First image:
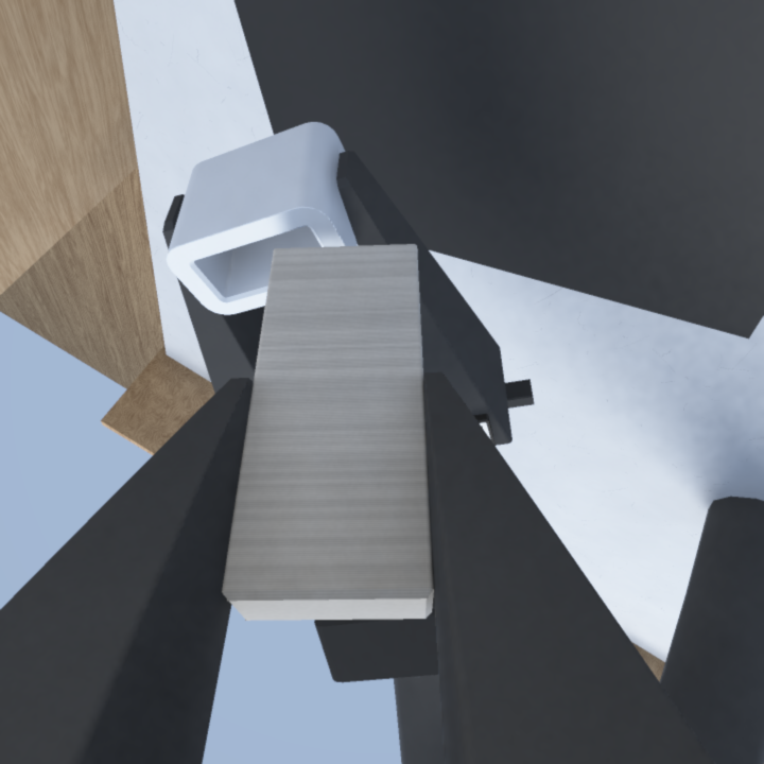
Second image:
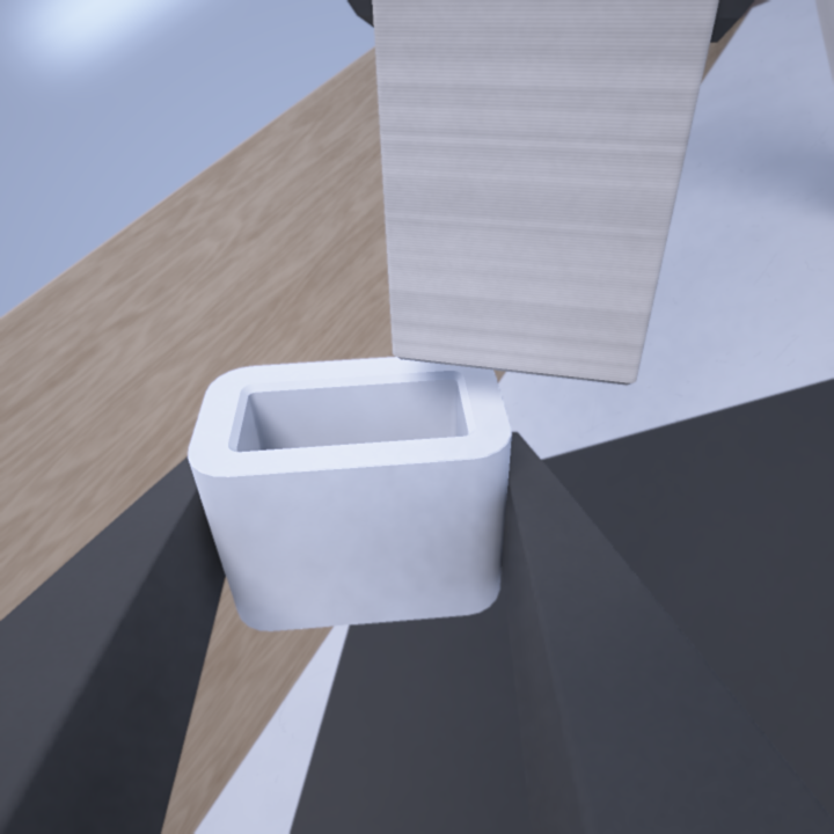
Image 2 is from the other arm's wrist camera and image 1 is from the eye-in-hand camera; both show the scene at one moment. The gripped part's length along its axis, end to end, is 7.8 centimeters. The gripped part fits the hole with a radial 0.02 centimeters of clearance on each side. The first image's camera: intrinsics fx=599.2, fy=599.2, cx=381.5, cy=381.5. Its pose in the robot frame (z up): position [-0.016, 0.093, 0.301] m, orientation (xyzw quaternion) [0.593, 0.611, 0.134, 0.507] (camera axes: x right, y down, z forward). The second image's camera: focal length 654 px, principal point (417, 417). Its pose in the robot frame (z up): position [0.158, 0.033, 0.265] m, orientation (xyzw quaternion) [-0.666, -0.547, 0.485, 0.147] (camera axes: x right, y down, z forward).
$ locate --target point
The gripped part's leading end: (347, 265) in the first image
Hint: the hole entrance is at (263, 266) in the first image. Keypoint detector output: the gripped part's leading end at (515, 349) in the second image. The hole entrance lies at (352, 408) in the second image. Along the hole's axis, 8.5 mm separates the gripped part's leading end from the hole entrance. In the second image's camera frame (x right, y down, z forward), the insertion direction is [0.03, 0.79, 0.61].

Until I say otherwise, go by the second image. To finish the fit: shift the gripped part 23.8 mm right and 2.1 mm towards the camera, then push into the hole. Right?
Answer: No. That move goes the wrong way. Turn the gripped part 18 degrees counterclockwise, as seen from its tail end. Shift the gripped part 23.8 mm left and 2.1 mm towards the camera. Then push it straight in.
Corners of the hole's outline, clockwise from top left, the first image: (191, 264), (308, 227), (333, 269), (223, 301)
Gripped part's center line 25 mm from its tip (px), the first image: (343, 349)
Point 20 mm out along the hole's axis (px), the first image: (253, 326)
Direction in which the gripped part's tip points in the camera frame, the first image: [0.00, -0.82, 0.58]
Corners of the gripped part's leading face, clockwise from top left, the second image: (421, 317), (627, 338), (627, 386), (400, 360)
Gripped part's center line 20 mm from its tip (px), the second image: (526, 211)
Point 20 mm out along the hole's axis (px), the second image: (339, 285)
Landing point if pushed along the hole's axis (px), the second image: (512, 397)
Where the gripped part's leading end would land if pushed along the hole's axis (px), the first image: (348, 241)

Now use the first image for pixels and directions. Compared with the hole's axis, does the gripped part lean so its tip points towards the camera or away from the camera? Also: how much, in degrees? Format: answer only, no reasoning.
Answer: 0 degrees
